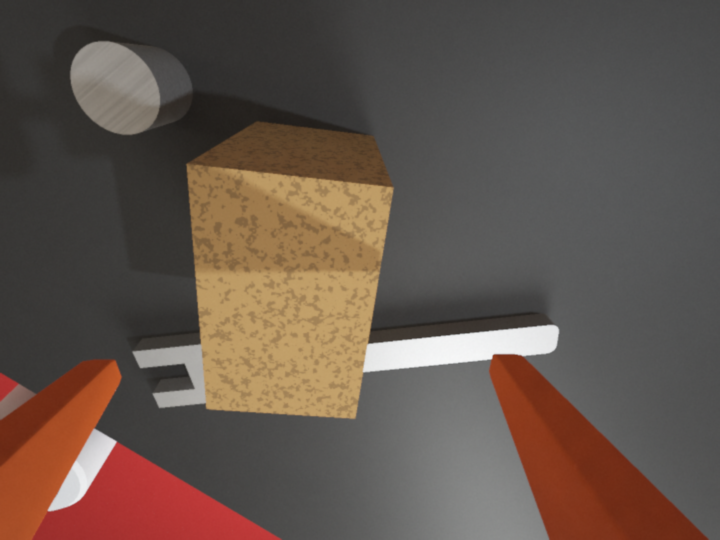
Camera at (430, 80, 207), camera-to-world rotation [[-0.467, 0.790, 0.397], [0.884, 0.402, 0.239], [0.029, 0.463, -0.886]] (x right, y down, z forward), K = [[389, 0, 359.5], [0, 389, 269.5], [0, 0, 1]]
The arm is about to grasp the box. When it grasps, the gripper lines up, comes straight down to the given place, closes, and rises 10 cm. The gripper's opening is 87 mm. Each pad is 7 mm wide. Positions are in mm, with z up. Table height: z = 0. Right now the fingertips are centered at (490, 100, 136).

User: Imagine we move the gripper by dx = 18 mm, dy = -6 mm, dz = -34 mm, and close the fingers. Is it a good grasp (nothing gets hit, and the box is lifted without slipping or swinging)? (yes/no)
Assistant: no
